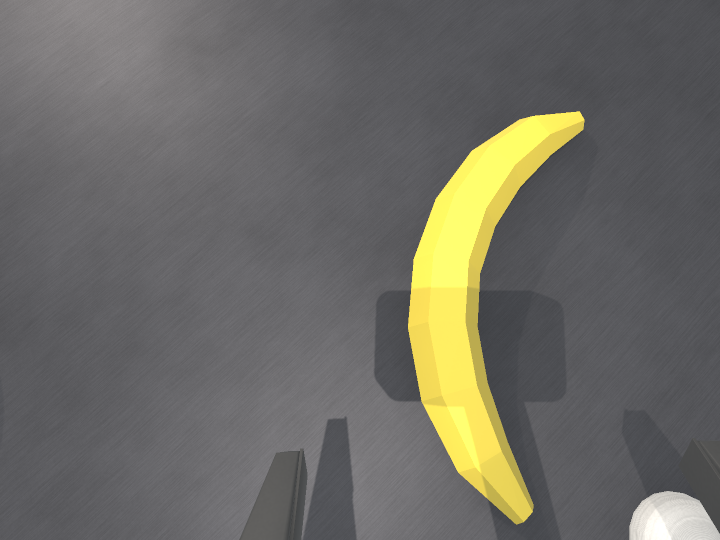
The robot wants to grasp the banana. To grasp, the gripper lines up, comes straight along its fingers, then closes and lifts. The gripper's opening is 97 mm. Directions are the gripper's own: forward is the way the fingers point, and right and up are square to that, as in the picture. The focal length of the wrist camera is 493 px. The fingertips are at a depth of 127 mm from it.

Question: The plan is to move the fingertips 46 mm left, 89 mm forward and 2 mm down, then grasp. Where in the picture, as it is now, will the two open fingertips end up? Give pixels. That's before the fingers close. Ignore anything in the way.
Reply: (215, 279) and (450, 271)

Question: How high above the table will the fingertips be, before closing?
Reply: 14 mm

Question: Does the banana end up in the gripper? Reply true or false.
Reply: false
